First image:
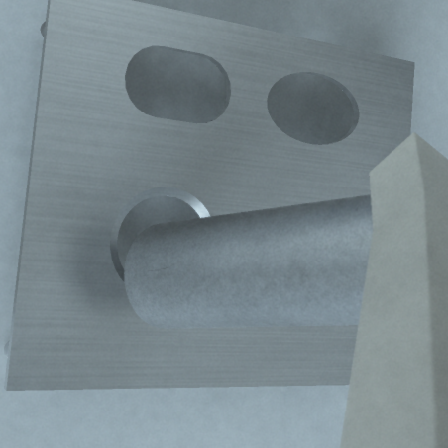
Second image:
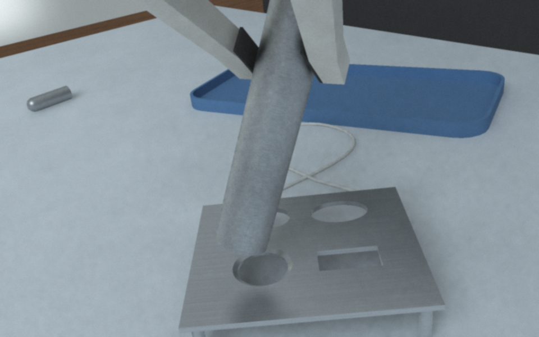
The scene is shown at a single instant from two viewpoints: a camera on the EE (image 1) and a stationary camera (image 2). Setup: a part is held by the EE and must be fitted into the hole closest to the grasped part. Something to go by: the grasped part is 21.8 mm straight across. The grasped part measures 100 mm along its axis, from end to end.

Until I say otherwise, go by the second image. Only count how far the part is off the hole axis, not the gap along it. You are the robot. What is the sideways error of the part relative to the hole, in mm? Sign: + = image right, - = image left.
-7.2 mm
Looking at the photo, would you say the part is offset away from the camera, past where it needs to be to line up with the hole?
No
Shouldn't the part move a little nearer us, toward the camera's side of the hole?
No
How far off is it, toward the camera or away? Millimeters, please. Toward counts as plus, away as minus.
+5.8 mm
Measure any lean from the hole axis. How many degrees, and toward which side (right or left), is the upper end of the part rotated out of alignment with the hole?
21° to the right
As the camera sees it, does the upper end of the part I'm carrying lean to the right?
Yes
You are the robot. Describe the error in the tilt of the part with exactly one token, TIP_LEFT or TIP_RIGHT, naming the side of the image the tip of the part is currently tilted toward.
TIP_LEFT
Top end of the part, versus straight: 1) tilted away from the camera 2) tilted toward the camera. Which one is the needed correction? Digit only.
2
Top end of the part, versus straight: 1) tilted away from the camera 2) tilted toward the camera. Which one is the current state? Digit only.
1
